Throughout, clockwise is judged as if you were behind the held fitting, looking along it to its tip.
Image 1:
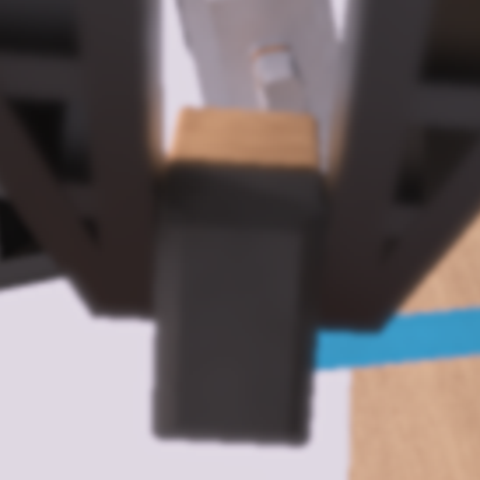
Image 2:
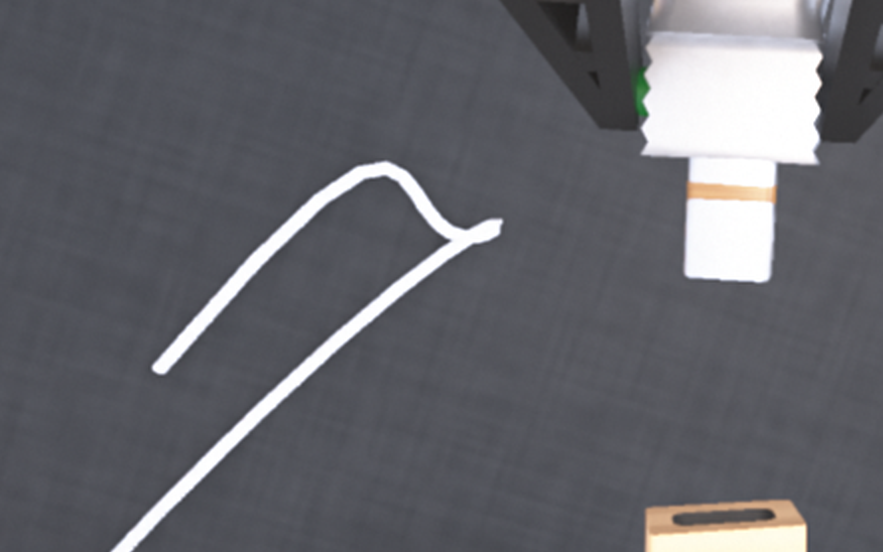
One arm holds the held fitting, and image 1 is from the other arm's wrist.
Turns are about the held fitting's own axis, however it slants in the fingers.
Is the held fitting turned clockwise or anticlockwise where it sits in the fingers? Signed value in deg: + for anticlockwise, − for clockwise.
-8

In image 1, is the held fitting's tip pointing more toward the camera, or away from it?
Toward

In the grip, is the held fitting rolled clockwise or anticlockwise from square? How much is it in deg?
Clockwise, 8 deg
